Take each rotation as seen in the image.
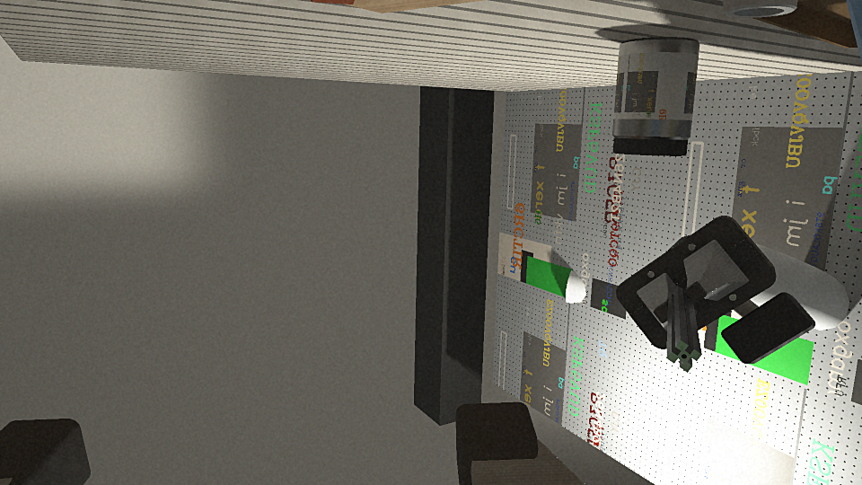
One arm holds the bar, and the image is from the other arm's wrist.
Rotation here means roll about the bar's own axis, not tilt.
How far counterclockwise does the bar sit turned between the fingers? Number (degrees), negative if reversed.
+19
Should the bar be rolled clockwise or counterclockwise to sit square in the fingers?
clockwise
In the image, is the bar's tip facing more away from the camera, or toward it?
toward
